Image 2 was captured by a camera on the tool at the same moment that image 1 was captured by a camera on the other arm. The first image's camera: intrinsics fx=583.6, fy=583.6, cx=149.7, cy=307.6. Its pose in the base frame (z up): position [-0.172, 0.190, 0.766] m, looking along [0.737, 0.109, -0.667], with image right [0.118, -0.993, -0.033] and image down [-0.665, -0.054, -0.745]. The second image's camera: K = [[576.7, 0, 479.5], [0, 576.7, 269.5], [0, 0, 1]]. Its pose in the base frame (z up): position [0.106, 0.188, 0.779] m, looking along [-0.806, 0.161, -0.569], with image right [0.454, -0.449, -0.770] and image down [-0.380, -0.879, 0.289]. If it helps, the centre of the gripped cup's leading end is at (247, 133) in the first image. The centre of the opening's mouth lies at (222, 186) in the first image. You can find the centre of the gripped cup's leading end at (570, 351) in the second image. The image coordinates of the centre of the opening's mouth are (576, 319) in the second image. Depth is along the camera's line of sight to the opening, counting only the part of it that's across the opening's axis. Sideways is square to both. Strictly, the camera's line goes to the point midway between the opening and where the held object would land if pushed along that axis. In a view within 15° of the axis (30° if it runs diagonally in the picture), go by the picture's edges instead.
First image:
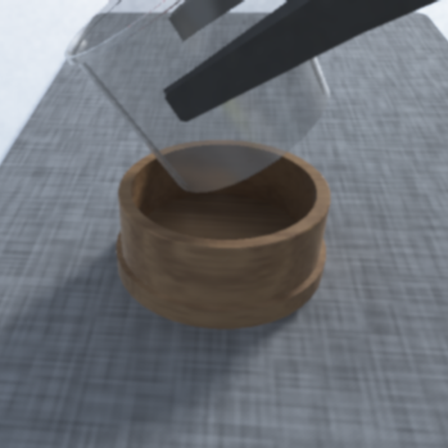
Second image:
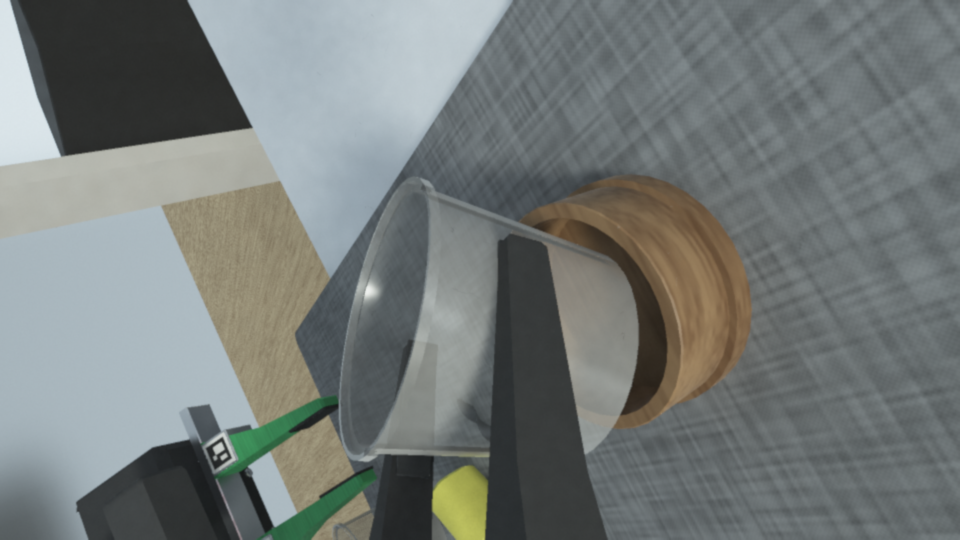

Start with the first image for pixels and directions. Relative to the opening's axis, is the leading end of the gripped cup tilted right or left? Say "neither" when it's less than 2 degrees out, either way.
Right
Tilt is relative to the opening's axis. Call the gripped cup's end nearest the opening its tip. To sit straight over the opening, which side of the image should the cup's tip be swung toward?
Left
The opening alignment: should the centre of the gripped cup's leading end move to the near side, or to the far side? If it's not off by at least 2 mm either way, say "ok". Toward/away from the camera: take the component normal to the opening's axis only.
Near side
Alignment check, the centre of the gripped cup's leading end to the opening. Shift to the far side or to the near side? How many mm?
Near side, 8 mm
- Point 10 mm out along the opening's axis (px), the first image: (224, 156)
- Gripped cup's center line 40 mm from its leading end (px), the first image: (174, 12)
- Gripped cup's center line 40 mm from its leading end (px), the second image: (417, 321)
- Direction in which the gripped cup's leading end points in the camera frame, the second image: [0.90, 0.22, 0.38]
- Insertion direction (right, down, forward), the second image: [0.77, -0.29, 0.57]
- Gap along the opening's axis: 14 mm
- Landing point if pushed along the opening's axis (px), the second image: (606, 332)
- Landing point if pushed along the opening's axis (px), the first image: (244, 174)
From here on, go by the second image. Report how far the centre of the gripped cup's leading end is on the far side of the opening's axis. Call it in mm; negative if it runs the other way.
-8
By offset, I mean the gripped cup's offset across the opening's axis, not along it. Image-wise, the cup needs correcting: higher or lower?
Higher
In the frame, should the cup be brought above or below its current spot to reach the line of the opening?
Above
